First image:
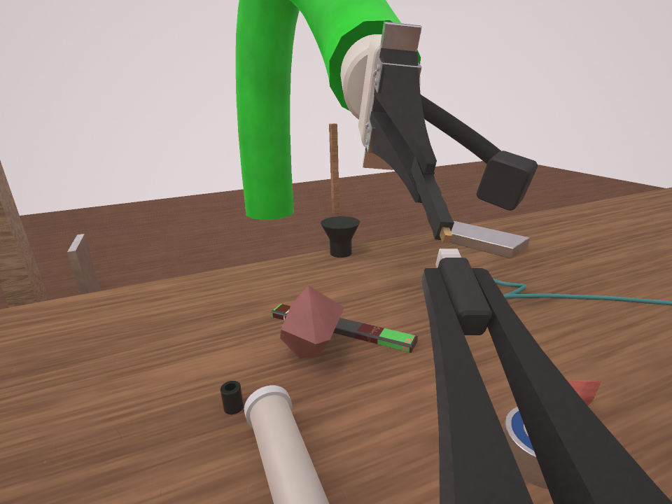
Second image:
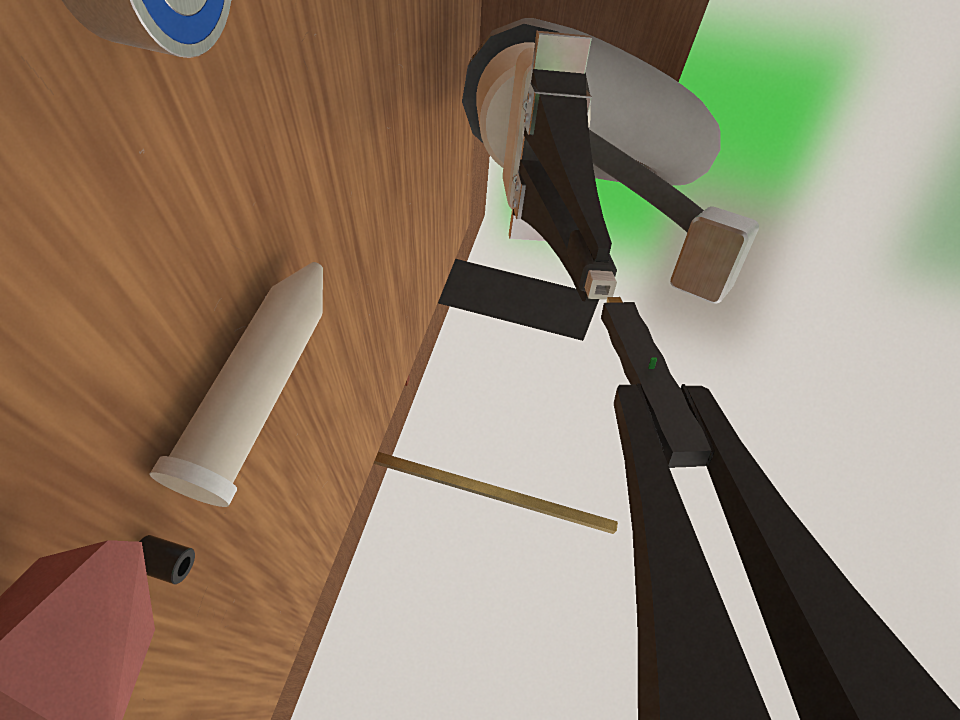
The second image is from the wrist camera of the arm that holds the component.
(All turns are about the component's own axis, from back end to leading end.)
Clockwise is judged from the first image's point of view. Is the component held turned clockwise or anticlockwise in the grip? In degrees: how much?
0.0°
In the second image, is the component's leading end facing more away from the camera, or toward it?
Away
